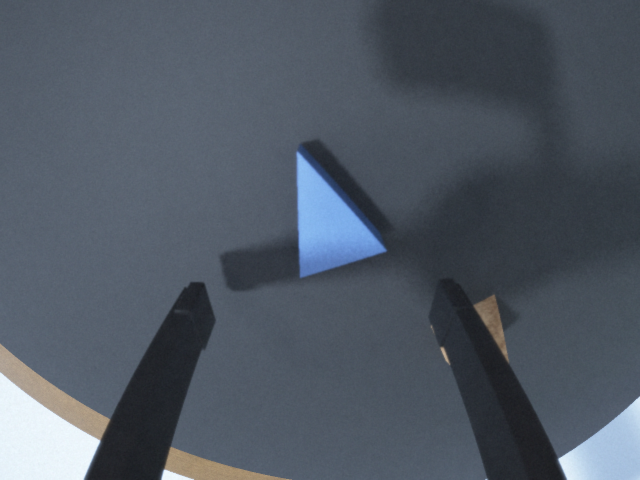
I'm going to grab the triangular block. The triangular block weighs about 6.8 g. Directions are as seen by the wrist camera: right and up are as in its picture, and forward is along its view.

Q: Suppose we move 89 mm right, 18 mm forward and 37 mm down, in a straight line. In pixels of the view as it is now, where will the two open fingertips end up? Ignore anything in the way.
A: (430, 371) and (556, 346)

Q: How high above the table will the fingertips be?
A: 20 mm

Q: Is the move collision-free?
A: No

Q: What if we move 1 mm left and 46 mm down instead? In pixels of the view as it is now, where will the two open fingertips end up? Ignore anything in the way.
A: (218, 410) and (418, 408)

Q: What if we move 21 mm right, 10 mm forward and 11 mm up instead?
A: (270, 271) and (469, 266)
